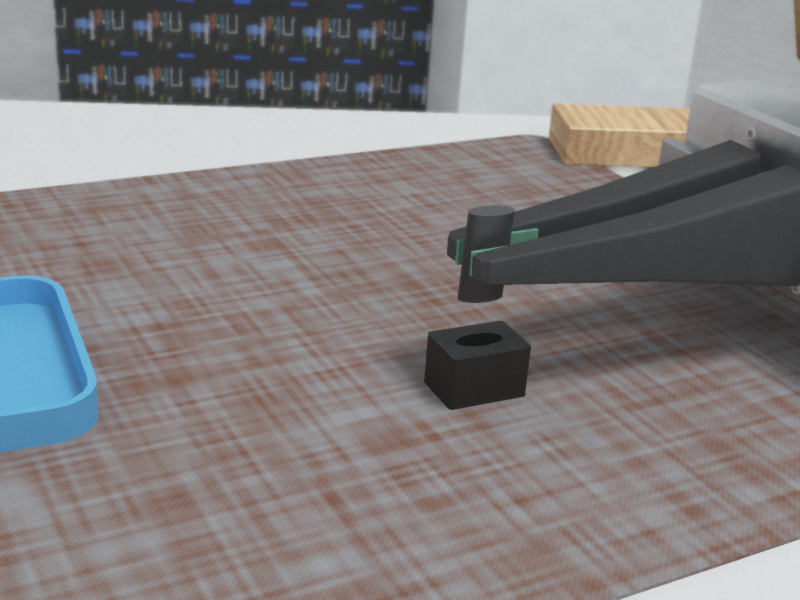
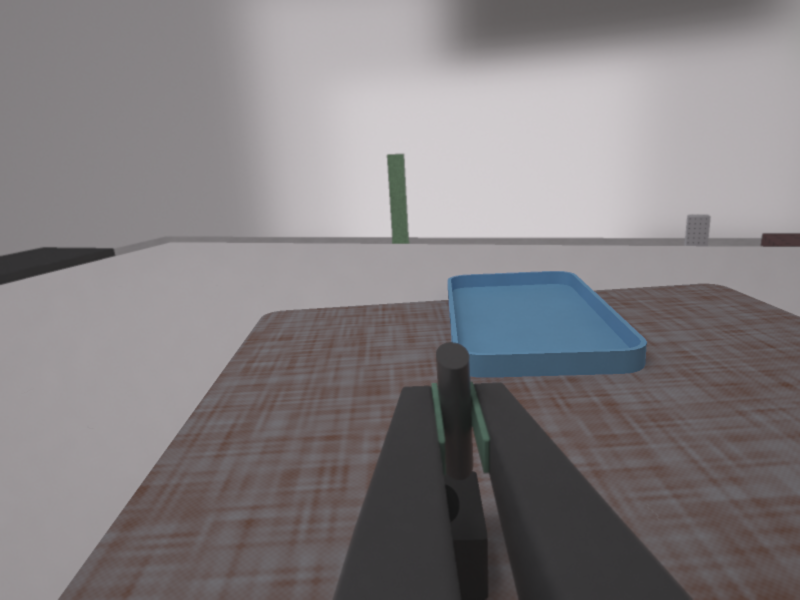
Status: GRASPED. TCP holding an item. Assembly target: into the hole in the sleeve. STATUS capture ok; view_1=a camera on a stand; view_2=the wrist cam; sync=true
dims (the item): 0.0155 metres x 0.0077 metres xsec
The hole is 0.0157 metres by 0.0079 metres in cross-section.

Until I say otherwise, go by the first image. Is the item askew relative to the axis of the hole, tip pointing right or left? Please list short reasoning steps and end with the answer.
Tip at (480, 296)
20 mm back along its center line: (488, 237)
If it were straight, that would be at (486, 236)
The difference has a component of 2.0 px right
At about 3.33 px/mm, that's 2.0 / 3.33 = 0.6 mm
Its back end leans asin(0.6 / 20) = 2° that way, so its tip points left
Answer: left
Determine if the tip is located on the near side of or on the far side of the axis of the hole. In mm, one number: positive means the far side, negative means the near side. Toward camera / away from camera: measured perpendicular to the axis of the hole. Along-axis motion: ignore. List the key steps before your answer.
The first image: tip at (480, 296), hole at (479, 339)
The second image: tip at (457, 460), hole at (443, 502)
Let g be the gap along the axis, d the offset away from the first image's camera, and s the offset to the right in the first image
s ≈ -1.1 mm
In the first image it looks 13.1 mm out along the axis: 0.89 g + 0.46 d = 13.1
In the second image it looks 3.8 mm across the axis (right is positive): 0.87 d - 0.49 s = 3.8
Solving: g = 12.8 mm, d = 3.7 mm
Answer: 3.7
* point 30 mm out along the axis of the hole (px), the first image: (488, 250)
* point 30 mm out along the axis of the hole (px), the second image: (439, 396)
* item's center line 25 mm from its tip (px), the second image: (453, 368)
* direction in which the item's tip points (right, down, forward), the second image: [0.07, 0.95, 0.30]
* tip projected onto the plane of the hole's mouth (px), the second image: (459, 504)
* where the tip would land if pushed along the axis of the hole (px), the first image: (476, 333)
